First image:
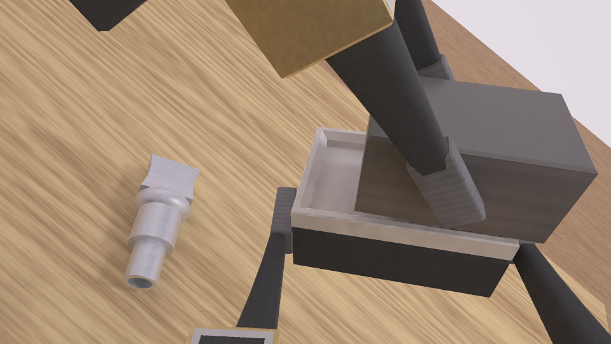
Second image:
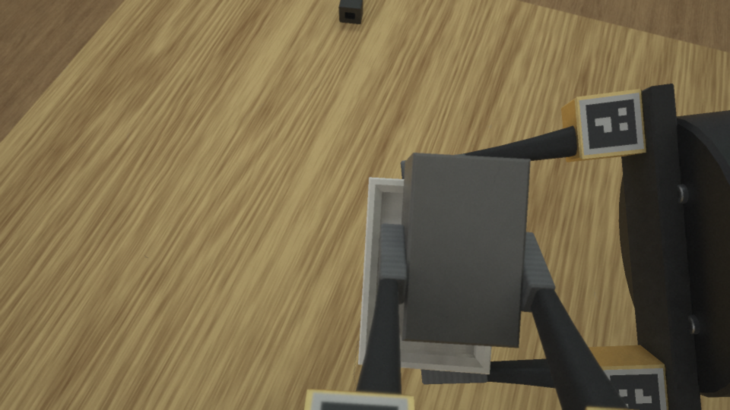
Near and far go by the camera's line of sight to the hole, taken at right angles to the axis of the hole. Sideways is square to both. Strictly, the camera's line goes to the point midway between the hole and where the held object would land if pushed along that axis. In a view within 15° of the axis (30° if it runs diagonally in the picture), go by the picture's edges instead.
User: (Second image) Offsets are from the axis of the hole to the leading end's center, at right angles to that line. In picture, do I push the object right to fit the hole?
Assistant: No
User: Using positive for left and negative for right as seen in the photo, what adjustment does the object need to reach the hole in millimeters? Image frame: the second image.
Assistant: +5 mm
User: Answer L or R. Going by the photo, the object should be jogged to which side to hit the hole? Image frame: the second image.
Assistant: L
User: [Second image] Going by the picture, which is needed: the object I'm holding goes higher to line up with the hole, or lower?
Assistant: lower
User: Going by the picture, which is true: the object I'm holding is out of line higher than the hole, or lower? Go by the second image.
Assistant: higher
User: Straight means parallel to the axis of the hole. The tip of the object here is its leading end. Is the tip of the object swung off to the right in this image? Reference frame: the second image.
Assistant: No.
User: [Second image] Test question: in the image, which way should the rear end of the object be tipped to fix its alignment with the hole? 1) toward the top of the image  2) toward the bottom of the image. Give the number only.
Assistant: 2
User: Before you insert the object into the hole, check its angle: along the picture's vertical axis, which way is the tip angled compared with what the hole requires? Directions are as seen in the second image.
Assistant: Down
